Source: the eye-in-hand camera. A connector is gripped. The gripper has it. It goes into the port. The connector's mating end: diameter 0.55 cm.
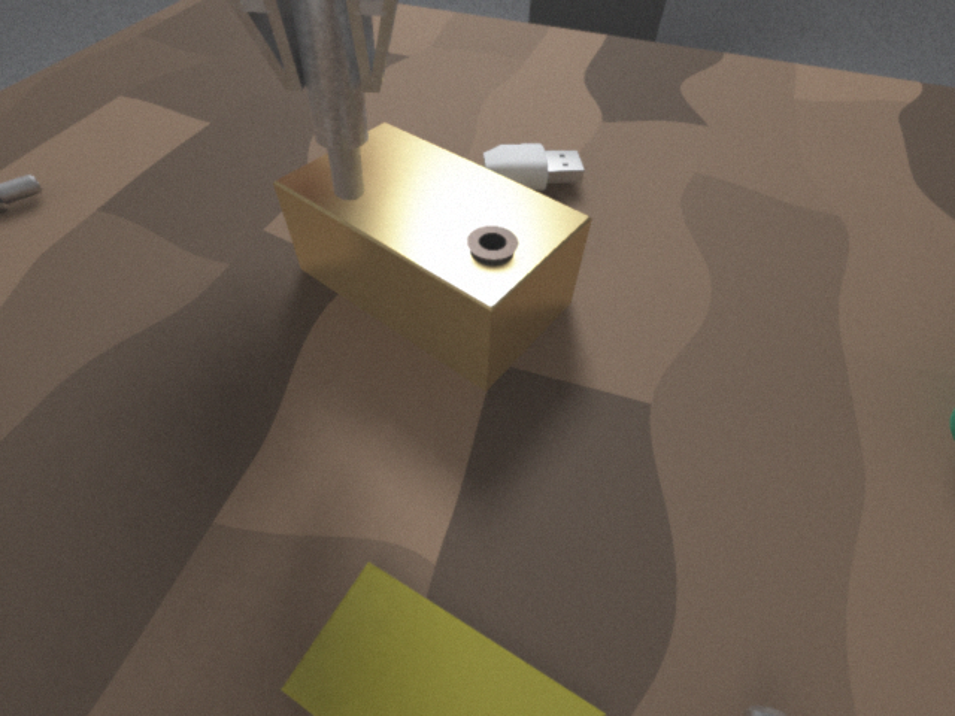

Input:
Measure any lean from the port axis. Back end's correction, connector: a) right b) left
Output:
b
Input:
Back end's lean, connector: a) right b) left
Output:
a
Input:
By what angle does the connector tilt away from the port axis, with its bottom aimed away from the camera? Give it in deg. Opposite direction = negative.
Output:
-1
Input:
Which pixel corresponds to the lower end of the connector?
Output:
(349, 195)
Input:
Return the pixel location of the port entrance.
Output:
(492, 241)
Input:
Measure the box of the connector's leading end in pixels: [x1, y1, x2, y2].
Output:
[339, 189, 360, 200]
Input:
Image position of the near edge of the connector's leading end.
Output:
(349, 201)
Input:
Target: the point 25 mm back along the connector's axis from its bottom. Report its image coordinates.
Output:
(329, 43)
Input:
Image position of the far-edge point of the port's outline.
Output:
(490, 232)
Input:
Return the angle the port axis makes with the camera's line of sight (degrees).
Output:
51°
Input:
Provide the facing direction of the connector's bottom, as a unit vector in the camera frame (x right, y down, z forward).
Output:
[-0.07, 0.62, 0.78]
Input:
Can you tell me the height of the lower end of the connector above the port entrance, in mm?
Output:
10.2 mm
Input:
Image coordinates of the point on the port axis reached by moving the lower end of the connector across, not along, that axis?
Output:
(495, 197)
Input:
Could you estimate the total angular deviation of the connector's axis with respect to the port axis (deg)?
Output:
3°
